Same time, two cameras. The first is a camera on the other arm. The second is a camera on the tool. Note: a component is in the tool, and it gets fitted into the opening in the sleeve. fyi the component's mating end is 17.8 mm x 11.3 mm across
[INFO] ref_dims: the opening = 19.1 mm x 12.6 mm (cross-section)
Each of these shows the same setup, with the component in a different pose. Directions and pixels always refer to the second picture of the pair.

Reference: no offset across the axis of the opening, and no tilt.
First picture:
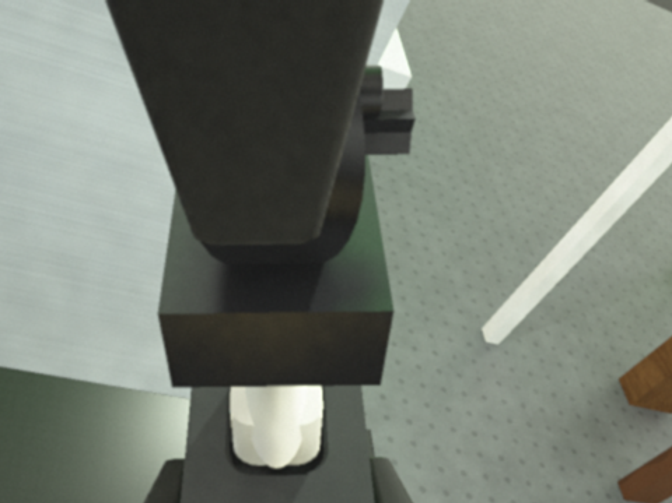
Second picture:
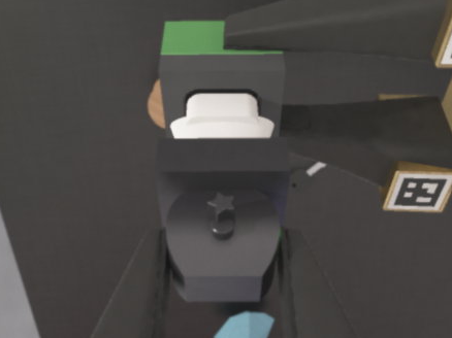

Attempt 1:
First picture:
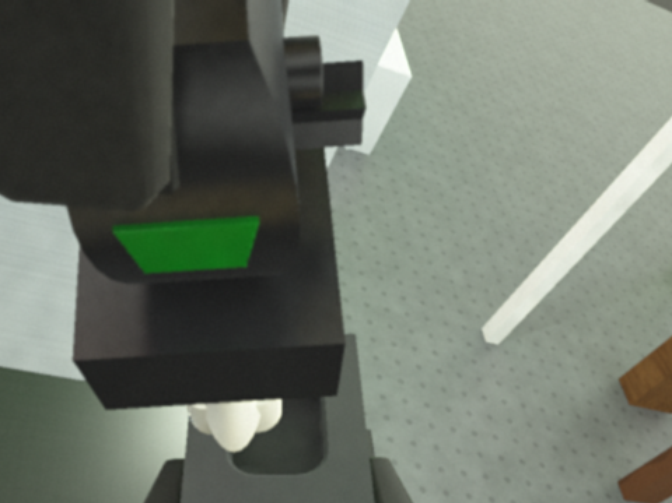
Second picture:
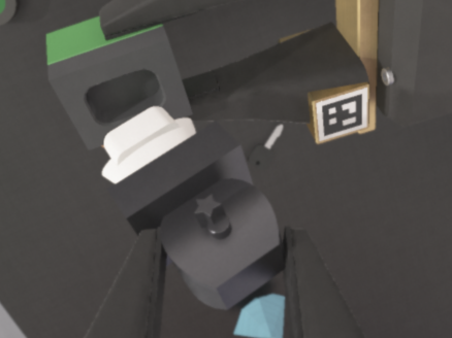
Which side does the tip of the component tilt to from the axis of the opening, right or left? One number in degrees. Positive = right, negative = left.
-16.1
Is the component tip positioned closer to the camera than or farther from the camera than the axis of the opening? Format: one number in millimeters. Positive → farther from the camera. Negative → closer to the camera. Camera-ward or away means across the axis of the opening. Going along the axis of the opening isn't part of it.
5.2
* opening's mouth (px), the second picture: [125, 98]

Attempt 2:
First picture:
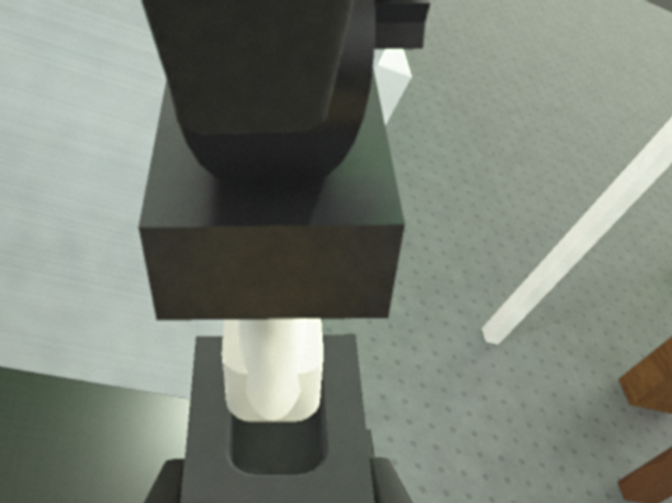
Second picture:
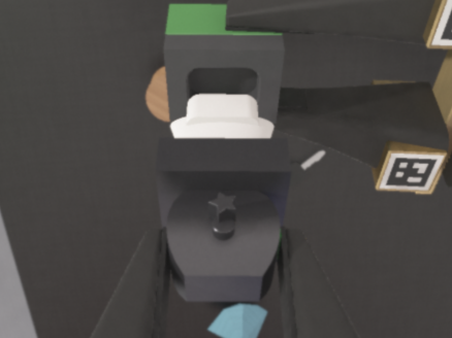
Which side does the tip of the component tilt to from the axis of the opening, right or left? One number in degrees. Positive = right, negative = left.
0.0
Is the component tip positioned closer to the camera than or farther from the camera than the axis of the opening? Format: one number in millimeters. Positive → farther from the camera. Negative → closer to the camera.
0.4
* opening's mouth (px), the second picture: [223, 88]
